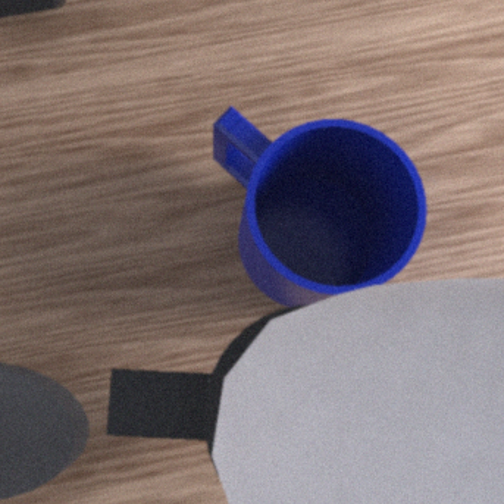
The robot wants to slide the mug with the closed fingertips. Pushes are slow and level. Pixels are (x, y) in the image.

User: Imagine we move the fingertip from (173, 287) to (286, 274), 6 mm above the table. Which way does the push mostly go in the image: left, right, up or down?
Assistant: right

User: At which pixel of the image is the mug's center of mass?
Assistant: (308, 218)

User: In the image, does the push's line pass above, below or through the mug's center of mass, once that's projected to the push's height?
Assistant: Below it

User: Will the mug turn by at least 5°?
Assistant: Yes
